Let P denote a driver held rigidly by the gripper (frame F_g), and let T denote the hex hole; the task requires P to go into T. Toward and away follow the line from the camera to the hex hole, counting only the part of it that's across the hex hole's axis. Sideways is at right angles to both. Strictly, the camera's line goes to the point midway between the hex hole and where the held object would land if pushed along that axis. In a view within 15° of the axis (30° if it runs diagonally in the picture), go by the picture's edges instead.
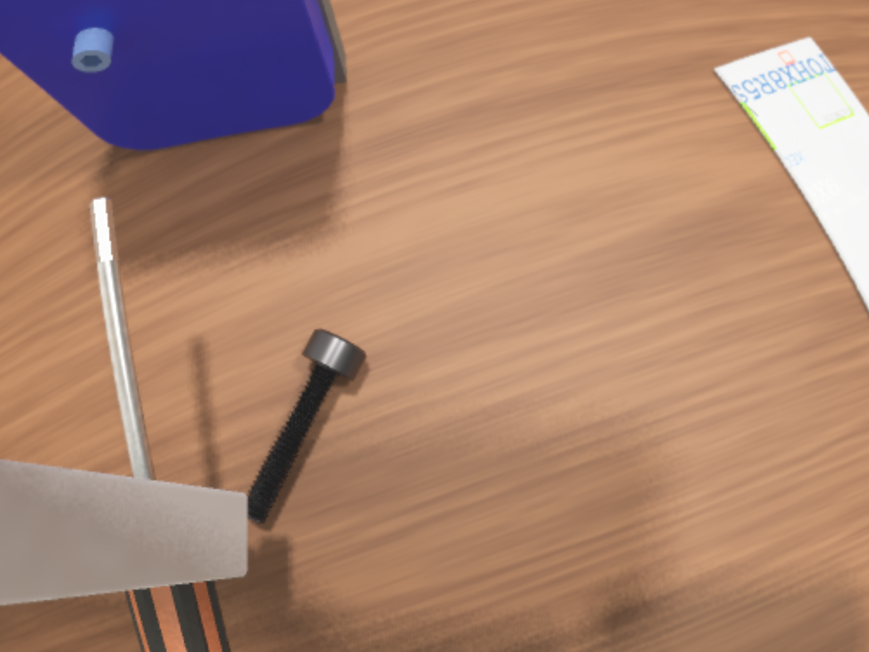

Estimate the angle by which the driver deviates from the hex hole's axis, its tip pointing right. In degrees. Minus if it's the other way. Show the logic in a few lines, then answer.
Tip at (100, 200)
50 mm back along its center line: (153, 517)
If it were straight, that would be at (100, 532)
The difference has a component of 56.3 px right
At about 6.56 px/mm, that's 56.3 / 6.56 = 8.6 mm
Its back end leans asin(8.6 / 50) = 10° that way, so its tip points left
=> -10
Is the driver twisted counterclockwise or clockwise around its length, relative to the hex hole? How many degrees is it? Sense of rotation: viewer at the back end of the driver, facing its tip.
Unclear from this view: probably between 9° clockwise and 28° counterclockwise. I'd look again from closer, or from another side.
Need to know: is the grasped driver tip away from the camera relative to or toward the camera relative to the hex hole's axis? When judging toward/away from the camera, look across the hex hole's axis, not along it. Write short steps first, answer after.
Tip at (100, 200), hex hole at (91, 61)
Gap along the axis ≈ 29.3 mm
Pushed straight in, it lands at (115, 51)
Its miss has a component of 11.0 px toward the camera
Scale that way ≈ 3.37 px/mm
Offset = 11.0 / 3.37 = 3.3 mm
=> toward
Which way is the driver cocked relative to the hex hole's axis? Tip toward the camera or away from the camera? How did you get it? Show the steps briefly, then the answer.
If it were straight, the driver would be seen about 65° from end-on
It's seen about 74° from end-on
Its back end leans 74 - 65 = 9° away from the camera, so its tip points toward the camera
=> toward
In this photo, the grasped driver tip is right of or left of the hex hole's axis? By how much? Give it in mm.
3.9 mm right
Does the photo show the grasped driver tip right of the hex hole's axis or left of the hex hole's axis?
right
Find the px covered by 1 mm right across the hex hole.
5.8
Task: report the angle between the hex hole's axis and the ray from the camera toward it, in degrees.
53
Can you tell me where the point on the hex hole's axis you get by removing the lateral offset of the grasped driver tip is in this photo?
(74, 209)
